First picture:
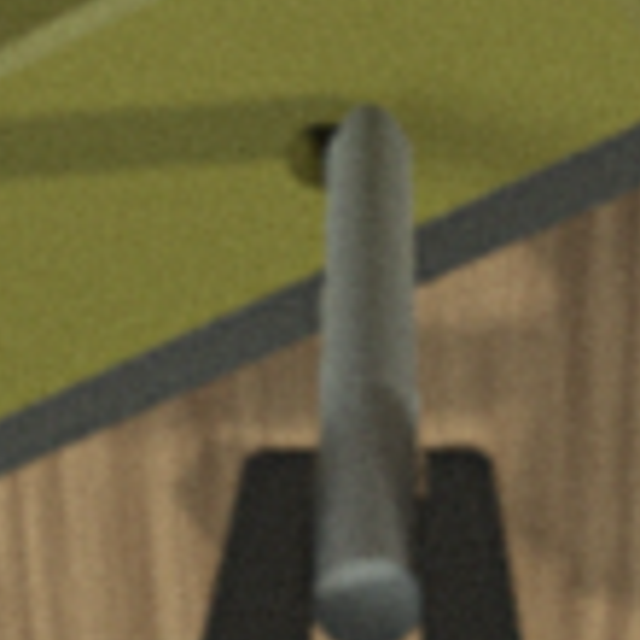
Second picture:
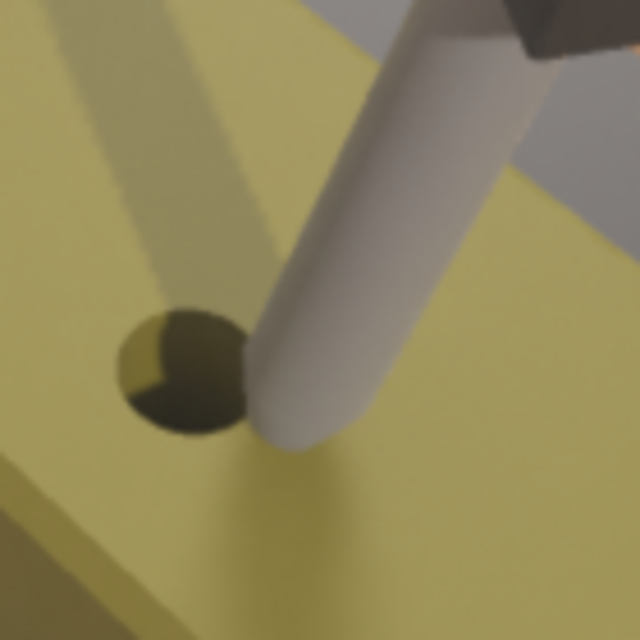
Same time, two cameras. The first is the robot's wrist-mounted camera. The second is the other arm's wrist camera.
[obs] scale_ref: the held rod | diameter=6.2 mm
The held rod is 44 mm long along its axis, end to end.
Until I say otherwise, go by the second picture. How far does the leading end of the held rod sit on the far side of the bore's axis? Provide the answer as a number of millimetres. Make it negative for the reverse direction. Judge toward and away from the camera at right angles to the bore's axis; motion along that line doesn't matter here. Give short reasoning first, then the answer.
The second picture: tip at (287, 414), bore at (190, 371)
The first picture: tip at (370, 125), bore at (328, 157)
Let g be the gap along the axis, d the offset away from the second picture's camera, and s the offset to the right in the second picture
s ≈ 4.7 mm
In the second picture it looks -1.4 mm out along the axis: 0.54 g + 0.84 d - 0.03 s = -1.4
In the first picture it looks -2.4 mm out along the axis: 0.71 g - 0.21 d - 0.67 s = -2.4
Solving: g = 0.5 mm, d = -1.8 mm
=> -1.8
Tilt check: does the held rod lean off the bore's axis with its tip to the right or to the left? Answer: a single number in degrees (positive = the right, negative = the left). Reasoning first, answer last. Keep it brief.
Tip at (287, 414)
20 mm back along its center line: (420, 160)
If it were straight, that would be at (332, 156)
The difference has a component of 87.8 px to the right
At about 24.69 px/mm, that's 87.8 / 24.69 = 3.6 mm
Its tail end leans asin(3.6 / 20) = 10° that way, so its tip points to the left
=> -10
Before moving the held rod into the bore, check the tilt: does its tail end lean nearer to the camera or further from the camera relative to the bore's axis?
Further
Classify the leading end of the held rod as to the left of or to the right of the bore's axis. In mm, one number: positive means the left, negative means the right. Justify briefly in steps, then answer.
Tip at (287, 414), bore at (190, 371)
Gap along the axis ≈ 0.5 mm
Pushed straight in, it lands at (286, 419)
Its miss has a component of 101.6 px to the right
Scale that way ≈ 21.48 px/mm
Offset = 101.6 / 21.48 = 4.7 mm
=> -4.7
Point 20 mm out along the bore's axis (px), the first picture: (313, 379)
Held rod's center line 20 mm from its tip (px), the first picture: (369, 304)
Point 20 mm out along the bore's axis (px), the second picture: (222, 112)
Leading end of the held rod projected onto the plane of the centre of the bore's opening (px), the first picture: (370, 120)
